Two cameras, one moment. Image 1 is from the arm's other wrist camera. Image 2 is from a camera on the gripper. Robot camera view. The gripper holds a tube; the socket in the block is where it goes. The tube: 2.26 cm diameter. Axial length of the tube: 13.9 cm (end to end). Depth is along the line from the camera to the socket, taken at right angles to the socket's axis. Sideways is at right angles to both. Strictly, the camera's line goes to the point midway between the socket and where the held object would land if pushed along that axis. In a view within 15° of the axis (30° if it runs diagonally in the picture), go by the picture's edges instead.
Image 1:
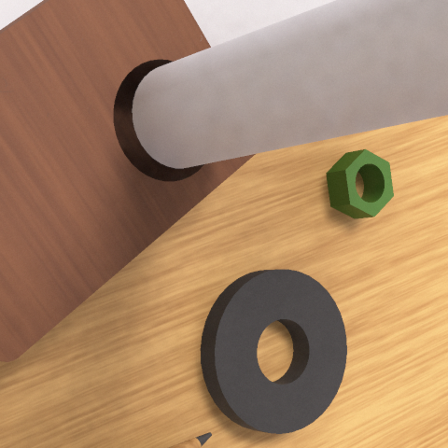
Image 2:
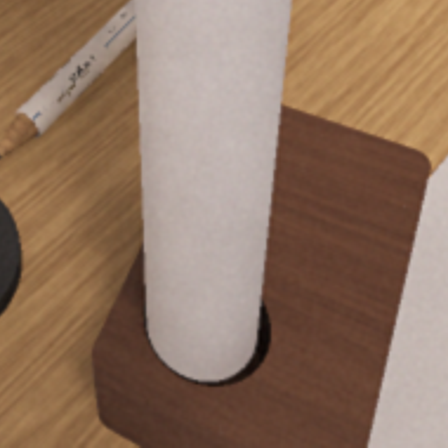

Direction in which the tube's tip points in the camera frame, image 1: [-0.52, -0.05, 0.85]
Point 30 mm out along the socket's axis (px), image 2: (209, 240)
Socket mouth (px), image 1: (166, 120)
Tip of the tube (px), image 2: (201, 325)
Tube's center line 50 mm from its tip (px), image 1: (321, 75)
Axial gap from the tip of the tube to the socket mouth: 1 mm
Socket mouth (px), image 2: (206, 321)
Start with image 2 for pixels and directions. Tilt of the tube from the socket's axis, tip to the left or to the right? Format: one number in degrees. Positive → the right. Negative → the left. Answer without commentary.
+0.1
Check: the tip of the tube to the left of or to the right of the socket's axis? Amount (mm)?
Left, 1 mm
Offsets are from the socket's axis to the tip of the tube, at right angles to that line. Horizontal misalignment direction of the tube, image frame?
left
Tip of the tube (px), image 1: (177, 116)
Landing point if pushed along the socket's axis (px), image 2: (200, 328)
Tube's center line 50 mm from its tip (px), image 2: (205, 178)
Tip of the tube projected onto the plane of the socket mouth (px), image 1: (174, 117)
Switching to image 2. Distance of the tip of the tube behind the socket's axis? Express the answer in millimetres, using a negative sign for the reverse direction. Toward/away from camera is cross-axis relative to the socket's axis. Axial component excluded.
-2
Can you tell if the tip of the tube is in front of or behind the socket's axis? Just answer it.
In front
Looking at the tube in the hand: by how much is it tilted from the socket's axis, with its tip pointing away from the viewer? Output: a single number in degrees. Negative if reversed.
-0.2
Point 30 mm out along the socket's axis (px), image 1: (244, 98)
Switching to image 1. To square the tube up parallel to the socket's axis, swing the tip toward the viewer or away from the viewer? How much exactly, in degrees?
Toward, 0.1 deg
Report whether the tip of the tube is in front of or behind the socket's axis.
Behind
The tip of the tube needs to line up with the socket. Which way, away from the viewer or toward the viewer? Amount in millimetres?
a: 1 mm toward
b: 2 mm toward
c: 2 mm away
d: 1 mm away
b
